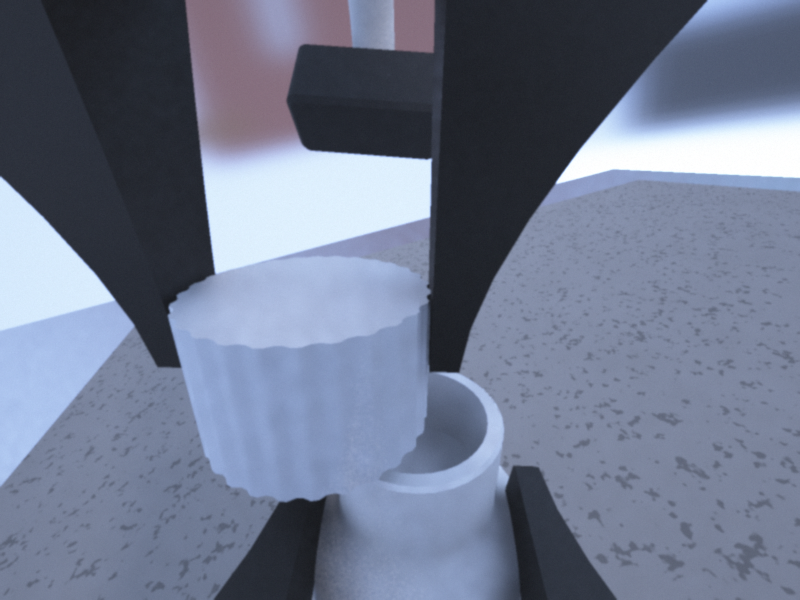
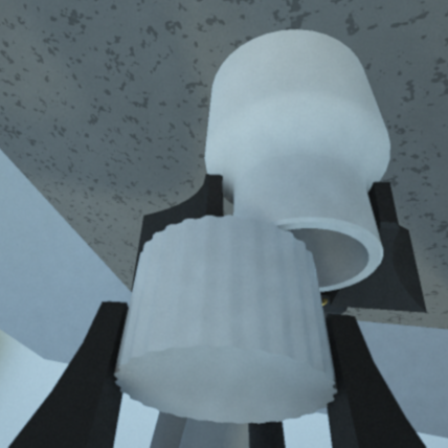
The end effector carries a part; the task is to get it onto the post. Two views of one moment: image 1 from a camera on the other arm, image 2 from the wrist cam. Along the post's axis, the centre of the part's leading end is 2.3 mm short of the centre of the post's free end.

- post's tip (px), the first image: (416, 413)
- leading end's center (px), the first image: (321, 409)
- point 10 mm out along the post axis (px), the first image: (416, 369)
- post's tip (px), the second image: (305, 261)
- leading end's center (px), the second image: (225, 270)
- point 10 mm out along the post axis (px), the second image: (310, 308)
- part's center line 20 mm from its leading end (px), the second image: (223, 371)
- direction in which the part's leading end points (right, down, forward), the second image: [0.07, -0.65, 0.76]
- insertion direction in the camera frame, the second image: [0.08, -0.70, 0.71]
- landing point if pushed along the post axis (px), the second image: (226, 260)
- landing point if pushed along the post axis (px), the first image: (322, 419)

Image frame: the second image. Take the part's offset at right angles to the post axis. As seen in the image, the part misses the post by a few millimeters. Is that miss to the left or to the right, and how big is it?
To the left, 17.1 mm

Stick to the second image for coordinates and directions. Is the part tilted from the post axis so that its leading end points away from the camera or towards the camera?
away

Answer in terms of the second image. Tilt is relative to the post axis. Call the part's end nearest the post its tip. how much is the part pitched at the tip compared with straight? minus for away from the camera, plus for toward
-4°

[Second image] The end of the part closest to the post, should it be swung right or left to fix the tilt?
It should be swung right.

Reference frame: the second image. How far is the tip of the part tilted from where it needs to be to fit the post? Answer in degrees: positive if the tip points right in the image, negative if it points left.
-2°
